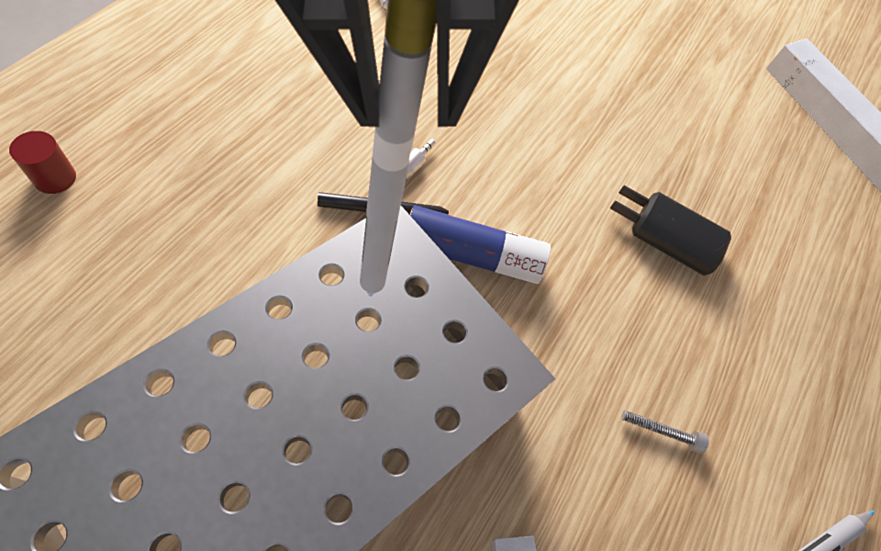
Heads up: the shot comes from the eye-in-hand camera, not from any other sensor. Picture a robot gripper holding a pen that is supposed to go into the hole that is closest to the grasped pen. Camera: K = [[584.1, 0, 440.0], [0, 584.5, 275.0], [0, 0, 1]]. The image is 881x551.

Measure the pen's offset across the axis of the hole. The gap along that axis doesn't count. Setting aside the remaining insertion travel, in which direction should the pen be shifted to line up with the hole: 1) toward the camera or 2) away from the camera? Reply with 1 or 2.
2
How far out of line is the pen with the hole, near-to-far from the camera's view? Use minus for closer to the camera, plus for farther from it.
-4.2 mm
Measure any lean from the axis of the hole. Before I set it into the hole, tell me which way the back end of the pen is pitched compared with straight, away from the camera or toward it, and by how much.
Toward the camera by 2°
